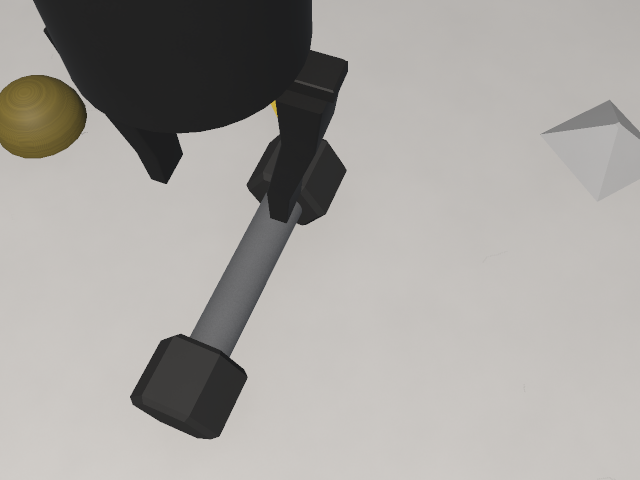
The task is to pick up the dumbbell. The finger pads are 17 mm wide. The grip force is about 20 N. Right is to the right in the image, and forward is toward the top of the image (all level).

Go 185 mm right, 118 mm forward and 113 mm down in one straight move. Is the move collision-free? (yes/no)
no
